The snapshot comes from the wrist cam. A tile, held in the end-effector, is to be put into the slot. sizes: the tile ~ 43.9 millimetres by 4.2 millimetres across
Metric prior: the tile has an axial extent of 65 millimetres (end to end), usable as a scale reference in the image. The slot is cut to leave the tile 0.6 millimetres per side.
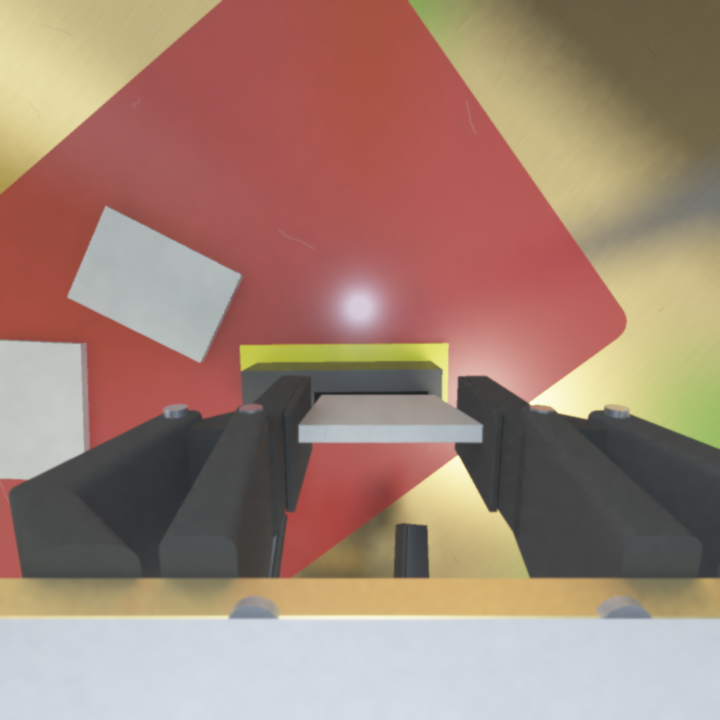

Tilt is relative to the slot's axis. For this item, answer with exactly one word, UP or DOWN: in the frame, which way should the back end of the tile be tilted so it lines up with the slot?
DOWN
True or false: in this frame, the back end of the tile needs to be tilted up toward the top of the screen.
False
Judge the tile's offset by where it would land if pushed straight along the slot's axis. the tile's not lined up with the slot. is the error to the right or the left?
to the right
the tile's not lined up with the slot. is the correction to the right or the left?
to the left
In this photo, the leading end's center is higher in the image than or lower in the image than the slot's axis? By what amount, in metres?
0.000 m
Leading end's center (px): [378, 400]
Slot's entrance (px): [371, 398]
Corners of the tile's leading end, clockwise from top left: [322, 394], [434, 394], [434, 405], [322, 405]
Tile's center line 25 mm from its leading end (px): [381, 409]
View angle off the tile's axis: 8°
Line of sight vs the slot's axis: 12°
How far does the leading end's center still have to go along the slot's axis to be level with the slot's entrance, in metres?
Can't tell exactly from nearly end-on: roughly 0.000 to 0.007 m. A look from the side would settle it.
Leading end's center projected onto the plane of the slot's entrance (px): [378, 399]
